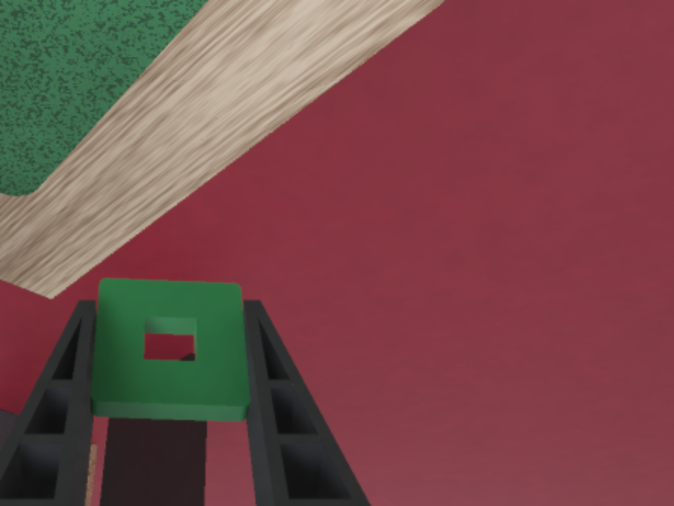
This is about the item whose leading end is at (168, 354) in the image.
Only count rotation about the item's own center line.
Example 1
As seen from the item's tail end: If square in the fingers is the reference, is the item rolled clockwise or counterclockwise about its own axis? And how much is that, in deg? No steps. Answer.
0 deg
